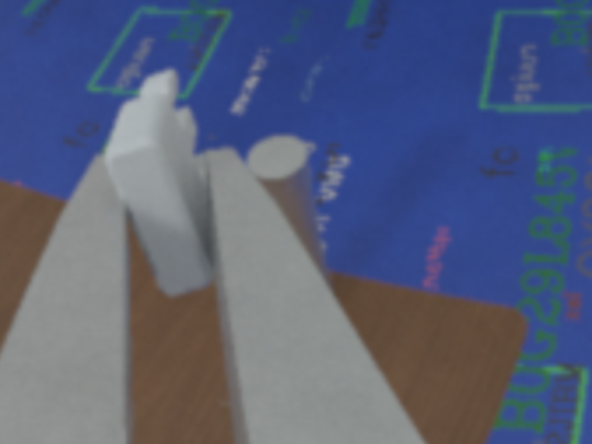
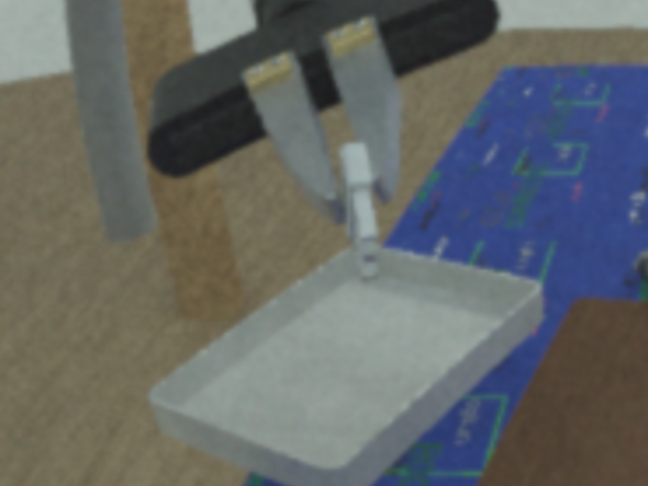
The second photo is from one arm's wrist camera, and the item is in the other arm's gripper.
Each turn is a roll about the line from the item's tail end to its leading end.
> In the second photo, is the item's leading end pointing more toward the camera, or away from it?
Toward

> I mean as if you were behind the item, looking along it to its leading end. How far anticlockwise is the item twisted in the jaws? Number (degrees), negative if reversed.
18

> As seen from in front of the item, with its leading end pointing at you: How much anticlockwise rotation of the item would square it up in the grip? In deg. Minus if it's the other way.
18

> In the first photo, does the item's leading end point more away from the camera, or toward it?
Away
